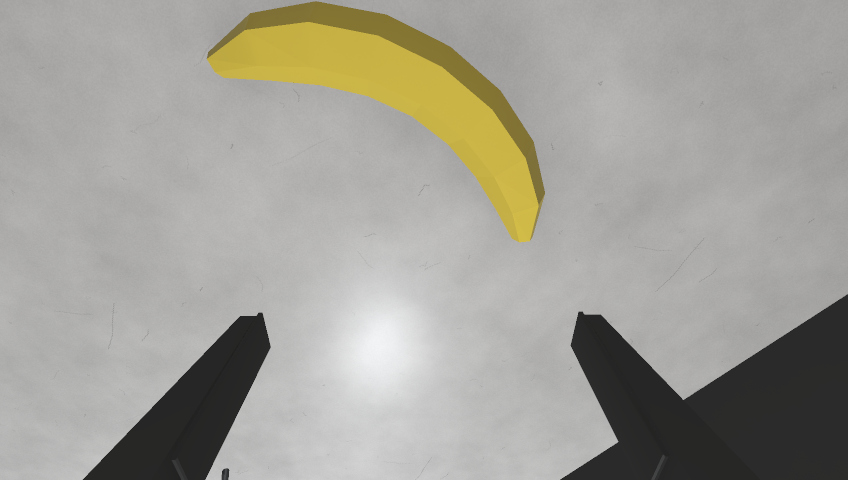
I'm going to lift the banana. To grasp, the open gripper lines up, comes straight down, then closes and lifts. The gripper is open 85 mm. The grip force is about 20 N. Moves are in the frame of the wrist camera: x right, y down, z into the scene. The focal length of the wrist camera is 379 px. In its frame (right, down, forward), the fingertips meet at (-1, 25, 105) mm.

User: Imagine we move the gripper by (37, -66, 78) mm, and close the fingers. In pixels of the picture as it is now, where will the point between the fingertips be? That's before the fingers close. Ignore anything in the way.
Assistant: (499, 153)

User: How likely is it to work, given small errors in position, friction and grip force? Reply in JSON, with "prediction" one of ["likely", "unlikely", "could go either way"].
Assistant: {"prediction": "likely"}

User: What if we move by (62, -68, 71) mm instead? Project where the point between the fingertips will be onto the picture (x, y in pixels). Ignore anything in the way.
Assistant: (555, 146)

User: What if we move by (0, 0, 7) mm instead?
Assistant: (421, 323)

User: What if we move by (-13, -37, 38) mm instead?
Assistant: (387, 206)
